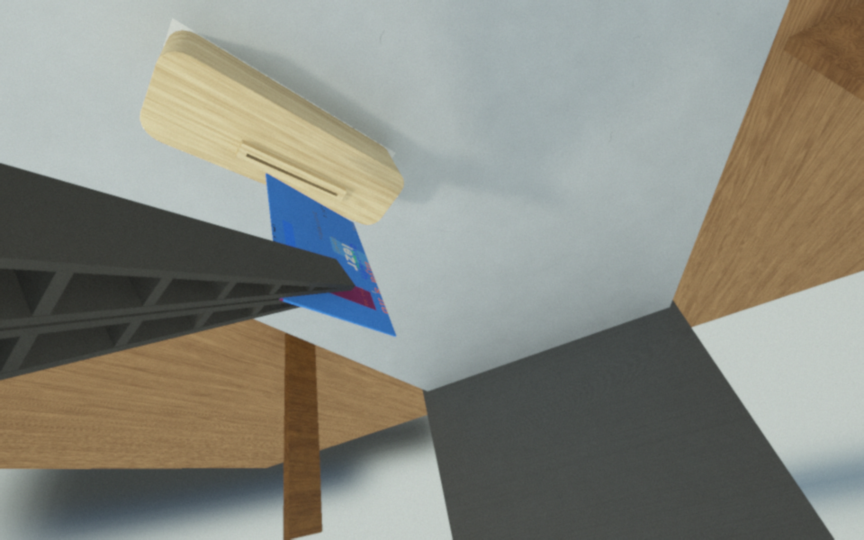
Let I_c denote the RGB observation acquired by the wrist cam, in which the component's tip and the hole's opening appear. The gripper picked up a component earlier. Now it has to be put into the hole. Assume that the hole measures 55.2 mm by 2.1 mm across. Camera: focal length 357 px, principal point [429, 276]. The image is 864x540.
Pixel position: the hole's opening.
[295, 176]
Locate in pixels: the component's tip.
[313, 200]
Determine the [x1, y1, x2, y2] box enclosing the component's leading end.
[268, 174, 351, 222]
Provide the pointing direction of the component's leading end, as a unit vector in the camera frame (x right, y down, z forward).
[-0.35, -0.67, 0.65]
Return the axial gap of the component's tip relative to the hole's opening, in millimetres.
28.5
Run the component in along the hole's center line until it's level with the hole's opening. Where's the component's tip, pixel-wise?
[307, 173]
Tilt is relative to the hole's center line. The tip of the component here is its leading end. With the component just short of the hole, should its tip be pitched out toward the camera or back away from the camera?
Out toward the camera
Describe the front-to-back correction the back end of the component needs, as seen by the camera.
Leaning away from the camera
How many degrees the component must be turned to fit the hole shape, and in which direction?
8° counterclockwise
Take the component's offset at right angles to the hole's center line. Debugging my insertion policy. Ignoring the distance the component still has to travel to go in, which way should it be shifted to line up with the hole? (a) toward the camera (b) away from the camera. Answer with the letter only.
b
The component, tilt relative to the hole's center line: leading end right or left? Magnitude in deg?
1 deg left
